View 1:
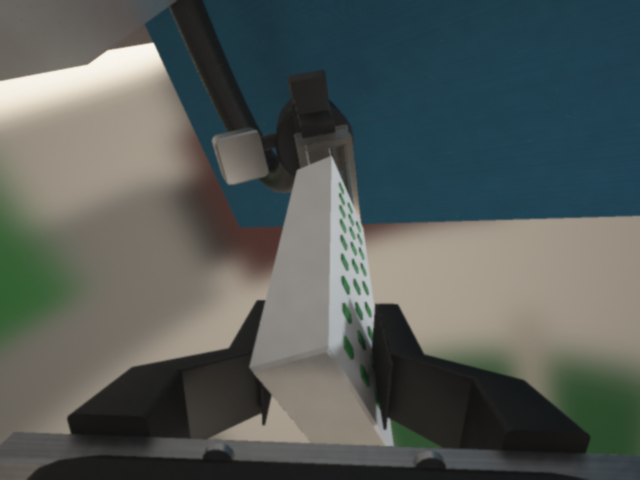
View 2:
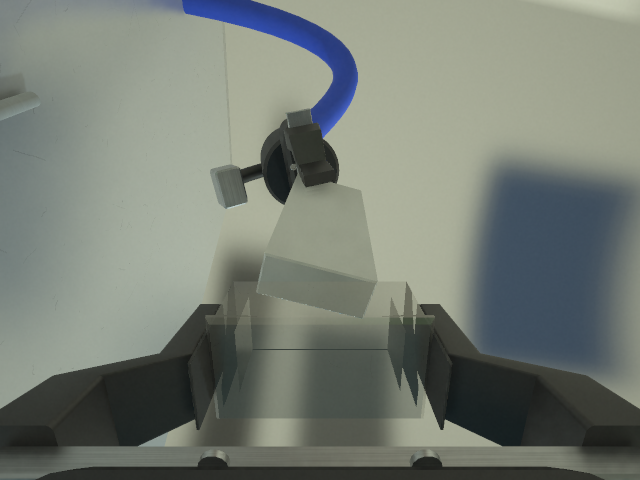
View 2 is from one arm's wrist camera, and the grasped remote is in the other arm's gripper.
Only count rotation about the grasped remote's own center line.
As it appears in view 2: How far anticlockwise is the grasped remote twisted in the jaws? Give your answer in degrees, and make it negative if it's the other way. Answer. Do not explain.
-24

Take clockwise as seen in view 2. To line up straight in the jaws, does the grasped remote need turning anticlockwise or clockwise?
anticlockwise
